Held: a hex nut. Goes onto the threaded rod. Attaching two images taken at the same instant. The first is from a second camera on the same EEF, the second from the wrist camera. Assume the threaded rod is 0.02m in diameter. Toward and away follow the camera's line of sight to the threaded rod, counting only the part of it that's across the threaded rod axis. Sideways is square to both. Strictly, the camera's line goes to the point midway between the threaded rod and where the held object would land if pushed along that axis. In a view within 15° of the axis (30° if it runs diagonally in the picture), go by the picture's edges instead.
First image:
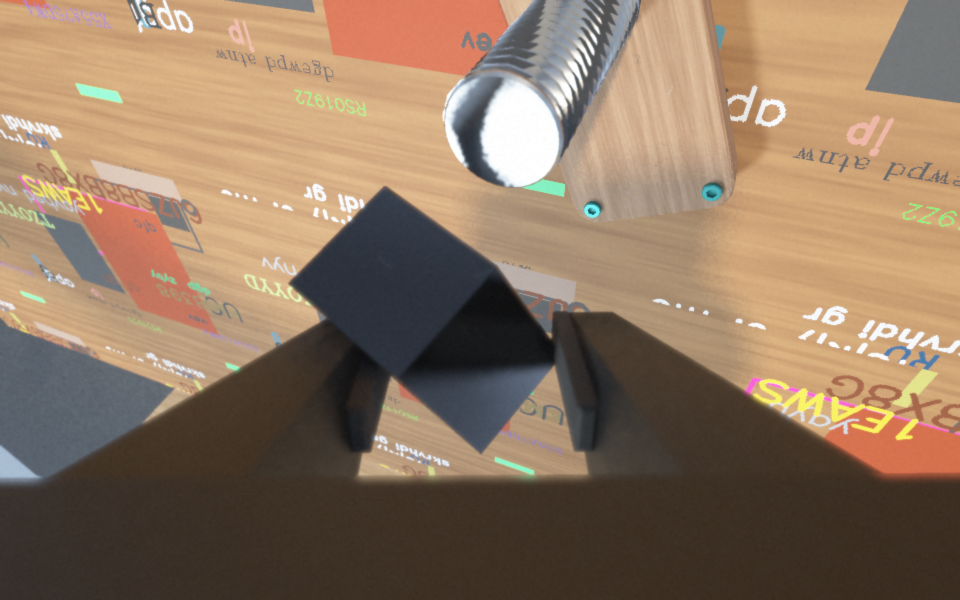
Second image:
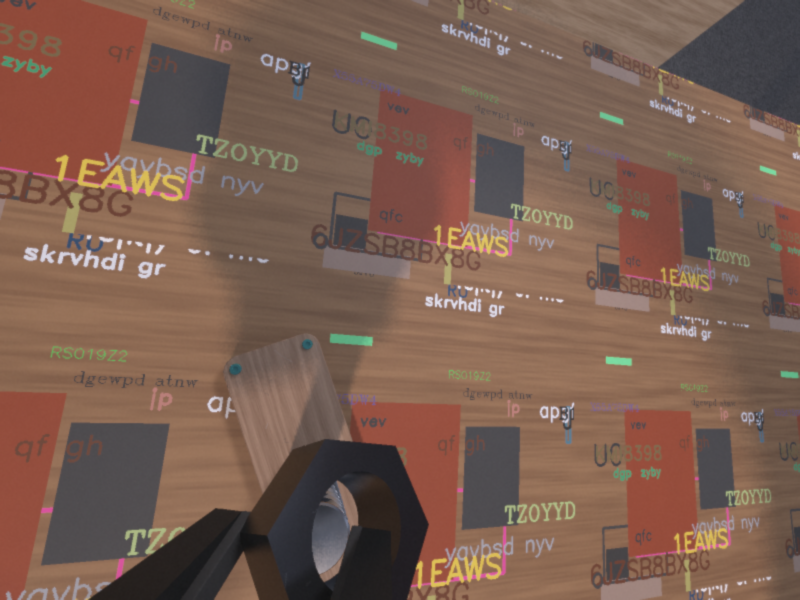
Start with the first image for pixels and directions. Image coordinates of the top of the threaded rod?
(500, 135)
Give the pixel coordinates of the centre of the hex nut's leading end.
(461, 277)
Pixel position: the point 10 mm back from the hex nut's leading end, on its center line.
(414, 329)
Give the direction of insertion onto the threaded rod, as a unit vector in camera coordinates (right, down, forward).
[0.37, -0.67, 0.65]
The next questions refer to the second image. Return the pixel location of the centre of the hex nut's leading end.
(320, 527)
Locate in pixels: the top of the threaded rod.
(315, 540)
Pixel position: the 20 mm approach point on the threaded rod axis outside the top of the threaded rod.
(320, 588)
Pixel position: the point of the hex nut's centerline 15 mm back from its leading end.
(354, 528)
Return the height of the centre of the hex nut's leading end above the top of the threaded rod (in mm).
19.2 mm
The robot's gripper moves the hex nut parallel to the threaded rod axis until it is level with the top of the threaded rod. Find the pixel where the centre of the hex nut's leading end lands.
(315, 492)
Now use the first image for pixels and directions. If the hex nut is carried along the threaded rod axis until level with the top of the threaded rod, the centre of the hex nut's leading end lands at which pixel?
(506, 203)
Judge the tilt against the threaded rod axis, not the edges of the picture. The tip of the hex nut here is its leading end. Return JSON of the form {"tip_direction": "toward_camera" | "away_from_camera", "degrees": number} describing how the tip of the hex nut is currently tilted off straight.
{"tip_direction": "toward_camera", "degrees": 29}
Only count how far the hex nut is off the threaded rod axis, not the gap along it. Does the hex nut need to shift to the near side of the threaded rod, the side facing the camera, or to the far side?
near
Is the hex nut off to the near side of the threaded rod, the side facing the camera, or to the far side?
far
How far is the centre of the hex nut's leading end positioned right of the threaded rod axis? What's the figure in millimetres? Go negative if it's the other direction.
6.7
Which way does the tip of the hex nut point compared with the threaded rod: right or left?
Right
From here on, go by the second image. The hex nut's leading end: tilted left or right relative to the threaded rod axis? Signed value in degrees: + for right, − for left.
-25
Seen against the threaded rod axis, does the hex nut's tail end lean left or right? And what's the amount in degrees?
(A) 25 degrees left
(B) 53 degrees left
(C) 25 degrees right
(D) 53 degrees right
C
